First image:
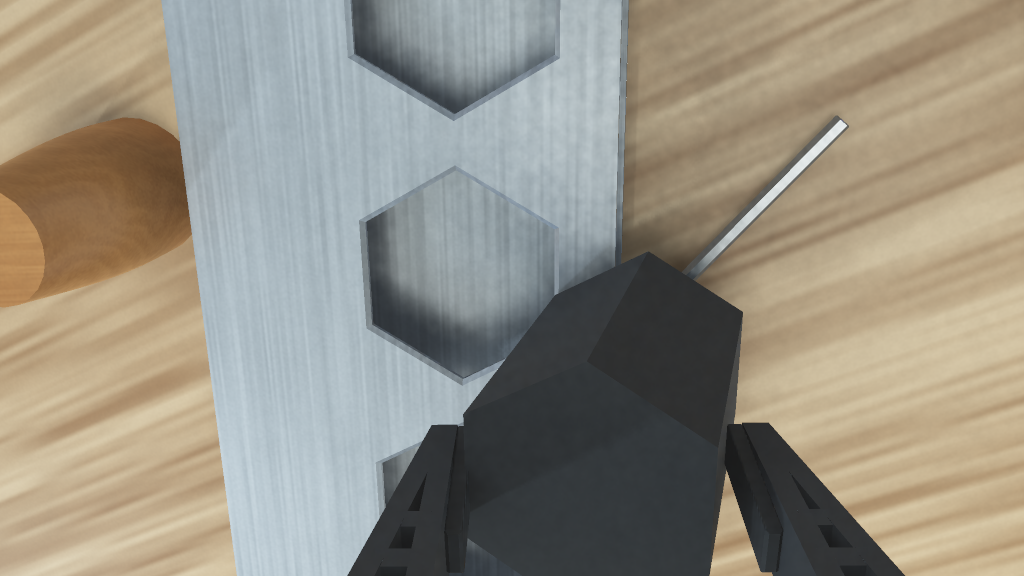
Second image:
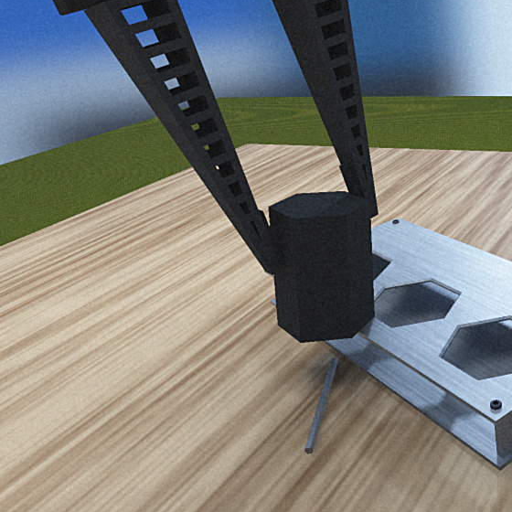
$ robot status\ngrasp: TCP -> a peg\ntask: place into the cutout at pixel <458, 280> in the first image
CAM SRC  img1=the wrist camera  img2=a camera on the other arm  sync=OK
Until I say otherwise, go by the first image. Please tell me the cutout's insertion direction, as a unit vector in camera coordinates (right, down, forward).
[0.19, -0.32, 0.93]

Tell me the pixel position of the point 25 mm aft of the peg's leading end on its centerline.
(621, 408)

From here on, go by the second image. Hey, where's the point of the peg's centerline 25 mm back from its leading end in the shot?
(323, 267)

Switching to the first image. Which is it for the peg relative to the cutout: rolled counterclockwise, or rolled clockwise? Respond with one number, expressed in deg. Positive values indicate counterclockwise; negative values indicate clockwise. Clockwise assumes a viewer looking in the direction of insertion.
0

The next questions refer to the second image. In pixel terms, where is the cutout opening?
(412, 301)

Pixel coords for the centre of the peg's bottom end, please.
(326, 320)

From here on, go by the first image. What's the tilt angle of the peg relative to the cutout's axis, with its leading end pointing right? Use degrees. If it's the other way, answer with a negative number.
6

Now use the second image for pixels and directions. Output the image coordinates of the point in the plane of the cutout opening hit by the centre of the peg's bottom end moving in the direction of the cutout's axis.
(327, 325)

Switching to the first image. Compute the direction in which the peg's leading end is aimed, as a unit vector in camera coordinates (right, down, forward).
[0.30, -0.31, 0.90]

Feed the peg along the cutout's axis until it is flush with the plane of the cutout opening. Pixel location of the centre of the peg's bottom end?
(644, 348)

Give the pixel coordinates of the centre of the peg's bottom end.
(644, 353)

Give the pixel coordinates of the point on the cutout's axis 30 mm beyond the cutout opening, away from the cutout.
(417, 336)

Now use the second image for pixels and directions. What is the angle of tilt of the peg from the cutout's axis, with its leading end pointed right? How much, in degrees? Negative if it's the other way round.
-6
